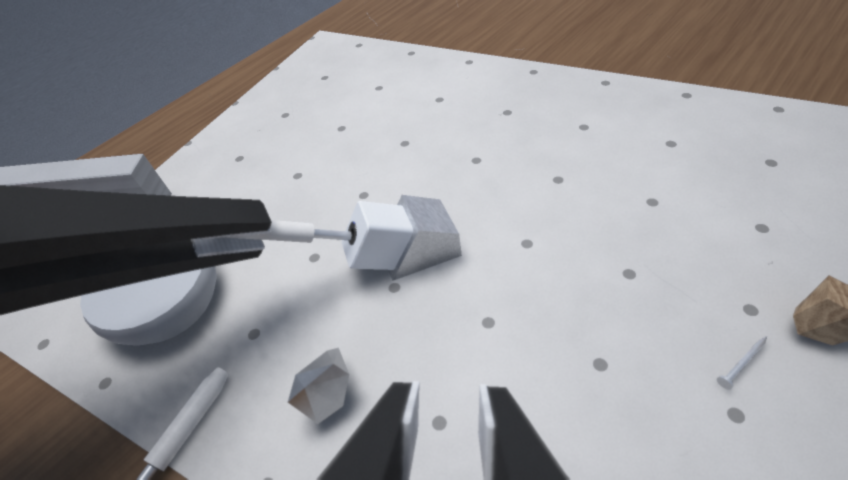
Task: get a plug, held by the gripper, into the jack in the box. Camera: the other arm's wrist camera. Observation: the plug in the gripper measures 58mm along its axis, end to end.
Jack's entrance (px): (352, 233)
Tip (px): (350, 236)
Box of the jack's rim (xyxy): [350, 227, 354, 238]
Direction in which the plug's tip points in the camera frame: [0.86, 0.07, 0.50]
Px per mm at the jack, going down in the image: 2.3
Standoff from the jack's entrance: 0.2 mm
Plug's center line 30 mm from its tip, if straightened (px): (282, 231)
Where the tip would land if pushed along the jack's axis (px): (351, 236)
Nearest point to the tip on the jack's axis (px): (351, 233)
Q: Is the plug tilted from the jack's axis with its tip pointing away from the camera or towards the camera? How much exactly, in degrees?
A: 0 degrees
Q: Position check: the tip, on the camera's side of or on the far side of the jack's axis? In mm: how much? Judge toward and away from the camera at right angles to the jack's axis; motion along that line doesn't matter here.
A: Far side, 1.1 mm
